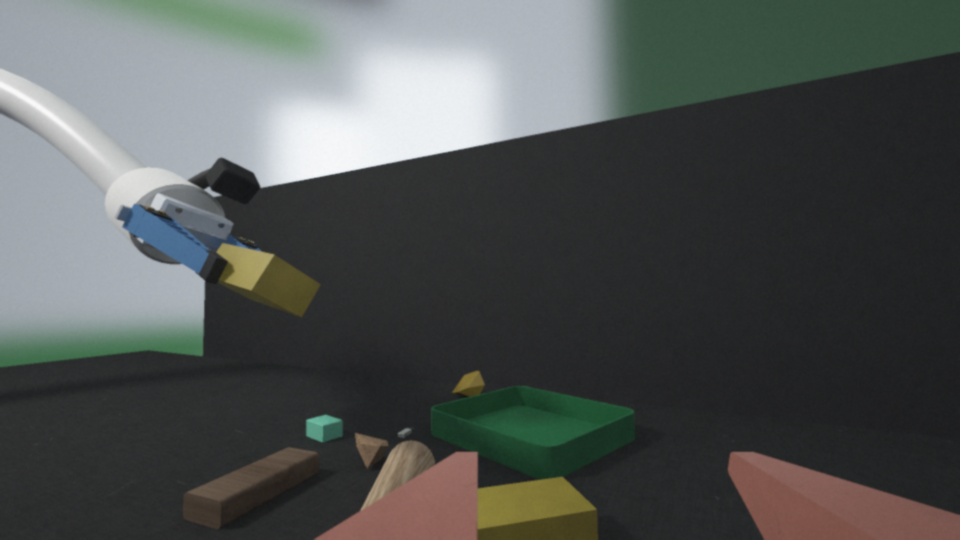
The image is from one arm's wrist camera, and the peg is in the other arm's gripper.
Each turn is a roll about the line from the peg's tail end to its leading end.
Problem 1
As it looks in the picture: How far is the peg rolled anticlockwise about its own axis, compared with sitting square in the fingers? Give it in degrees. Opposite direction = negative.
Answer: -14

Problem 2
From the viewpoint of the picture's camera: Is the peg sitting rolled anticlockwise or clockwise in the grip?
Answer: clockwise

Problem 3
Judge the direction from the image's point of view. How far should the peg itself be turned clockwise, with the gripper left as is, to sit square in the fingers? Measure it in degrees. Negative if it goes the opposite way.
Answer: -14
